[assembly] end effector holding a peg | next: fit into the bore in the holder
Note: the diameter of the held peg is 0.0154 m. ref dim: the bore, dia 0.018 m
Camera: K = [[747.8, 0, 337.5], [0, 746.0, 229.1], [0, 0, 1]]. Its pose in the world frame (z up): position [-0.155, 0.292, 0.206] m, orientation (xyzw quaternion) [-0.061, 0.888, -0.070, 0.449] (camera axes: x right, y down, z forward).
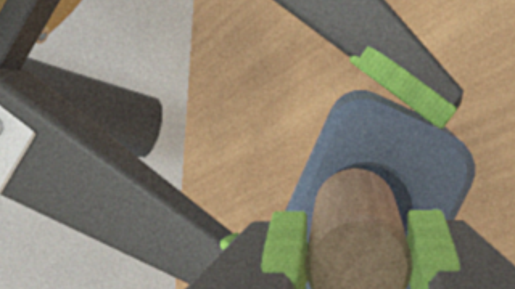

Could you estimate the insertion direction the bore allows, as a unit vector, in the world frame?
[0.79, -0.32, -0.53]

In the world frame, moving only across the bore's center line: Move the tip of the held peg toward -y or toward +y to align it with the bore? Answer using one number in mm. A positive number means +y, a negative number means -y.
0.9

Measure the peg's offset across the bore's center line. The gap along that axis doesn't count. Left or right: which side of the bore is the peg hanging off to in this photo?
left

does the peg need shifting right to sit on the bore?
yes

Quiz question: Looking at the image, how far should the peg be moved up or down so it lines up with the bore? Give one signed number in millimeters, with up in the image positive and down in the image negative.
-1.4 mm

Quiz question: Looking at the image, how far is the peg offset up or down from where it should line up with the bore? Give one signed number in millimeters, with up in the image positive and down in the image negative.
+1.4 mm

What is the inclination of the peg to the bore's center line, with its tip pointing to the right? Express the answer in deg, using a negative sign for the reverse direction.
0

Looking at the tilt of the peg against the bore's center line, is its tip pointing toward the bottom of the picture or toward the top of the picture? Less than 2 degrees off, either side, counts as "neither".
neither
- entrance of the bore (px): (366, 211)
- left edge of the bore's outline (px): (320, 211)
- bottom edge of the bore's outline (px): (366, 255)
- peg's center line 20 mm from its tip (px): (356, 234)
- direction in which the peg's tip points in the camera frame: [0.01, -0.25, 0.97]
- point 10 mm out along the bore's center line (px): (368, 224)

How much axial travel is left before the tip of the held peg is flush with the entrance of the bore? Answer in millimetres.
Can't tell exactly when looking along the axis: roughly 0 to 6 mm. A side view would settle it.
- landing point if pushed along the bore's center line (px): (354, 204)
